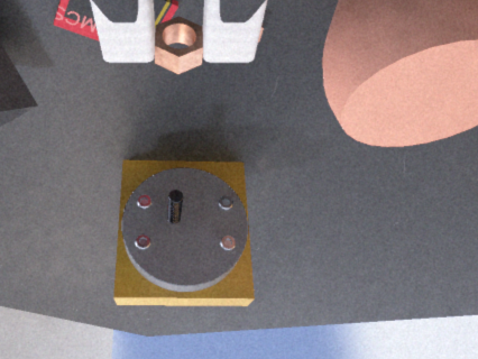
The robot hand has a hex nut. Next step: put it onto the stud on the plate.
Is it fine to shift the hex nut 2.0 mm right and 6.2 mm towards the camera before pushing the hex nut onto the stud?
No. That move goes the wrong way. Move the hex nut 2.0 mm right and 6.2 mm away from the camera. Then guide it straight on.
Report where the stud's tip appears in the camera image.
[175, 195]
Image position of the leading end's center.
[178, 54]
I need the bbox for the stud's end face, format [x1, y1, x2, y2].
[168, 189, 183, 202]
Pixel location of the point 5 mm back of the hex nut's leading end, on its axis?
[179, 36]
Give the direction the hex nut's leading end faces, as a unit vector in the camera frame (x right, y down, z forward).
[-0.04, 0.44, 0.90]
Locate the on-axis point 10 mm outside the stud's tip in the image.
[176, 184]
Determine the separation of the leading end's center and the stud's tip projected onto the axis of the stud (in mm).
83.2 mm
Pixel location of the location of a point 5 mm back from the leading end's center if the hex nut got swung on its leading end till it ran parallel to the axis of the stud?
[179, 36]
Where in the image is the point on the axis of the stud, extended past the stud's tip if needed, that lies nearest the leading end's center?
[188, 33]
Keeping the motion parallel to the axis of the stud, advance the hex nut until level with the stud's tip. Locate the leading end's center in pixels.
[169, 210]
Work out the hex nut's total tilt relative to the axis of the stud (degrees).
0 degrees
